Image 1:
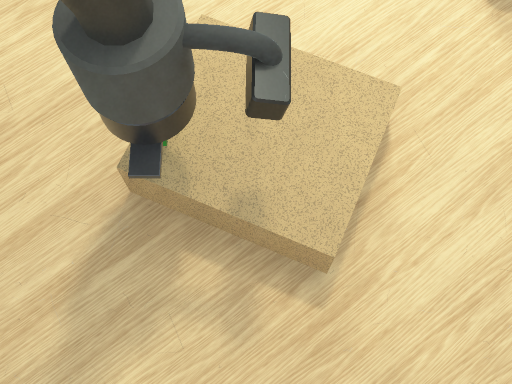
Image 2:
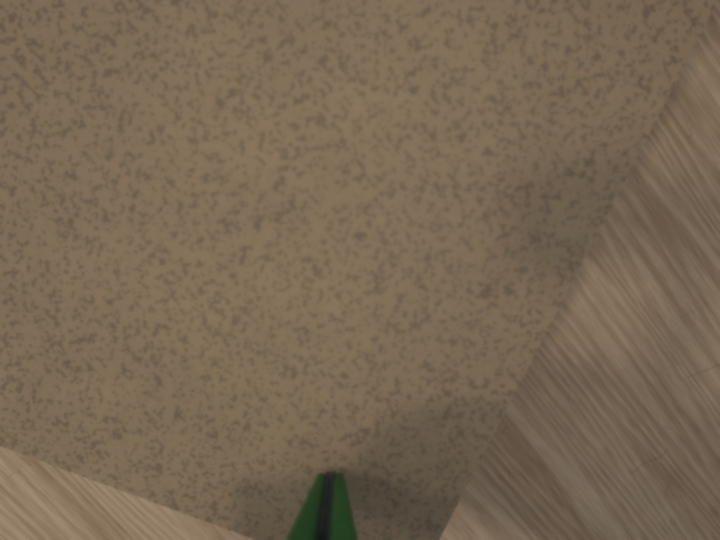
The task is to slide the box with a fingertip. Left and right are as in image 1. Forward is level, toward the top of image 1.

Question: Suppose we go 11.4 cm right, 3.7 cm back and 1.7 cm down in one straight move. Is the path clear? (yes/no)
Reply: no
